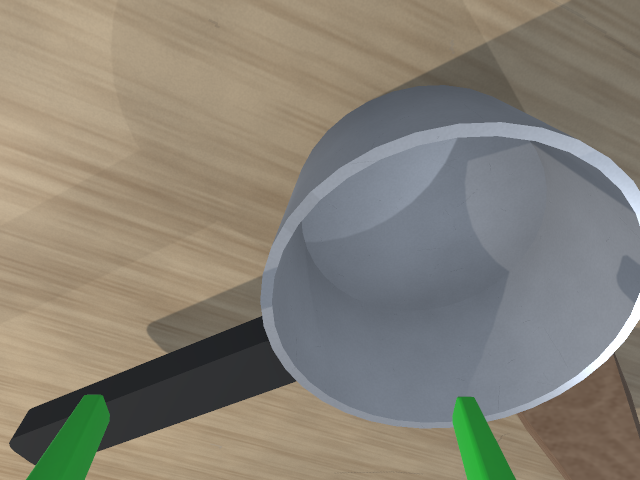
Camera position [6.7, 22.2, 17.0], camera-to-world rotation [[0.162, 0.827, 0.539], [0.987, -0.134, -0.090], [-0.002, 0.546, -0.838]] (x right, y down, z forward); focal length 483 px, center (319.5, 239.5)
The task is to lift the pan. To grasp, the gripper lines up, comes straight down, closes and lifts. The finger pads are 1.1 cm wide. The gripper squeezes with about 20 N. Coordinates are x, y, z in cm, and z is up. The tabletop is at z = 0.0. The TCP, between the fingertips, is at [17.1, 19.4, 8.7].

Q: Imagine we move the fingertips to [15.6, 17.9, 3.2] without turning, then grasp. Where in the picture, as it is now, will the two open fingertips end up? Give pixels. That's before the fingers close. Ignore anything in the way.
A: [105, 250] and [371, 252]

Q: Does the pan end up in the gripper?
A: Yes.

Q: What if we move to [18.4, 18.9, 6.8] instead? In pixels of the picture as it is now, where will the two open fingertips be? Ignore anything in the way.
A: [127, 385] and [422, 386]

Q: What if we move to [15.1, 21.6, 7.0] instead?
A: [175, 299] and [519, 301]

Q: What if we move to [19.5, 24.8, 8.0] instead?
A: [322, 421] and [635, 423]

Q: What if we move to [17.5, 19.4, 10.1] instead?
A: [91, 467] and [468, 469]
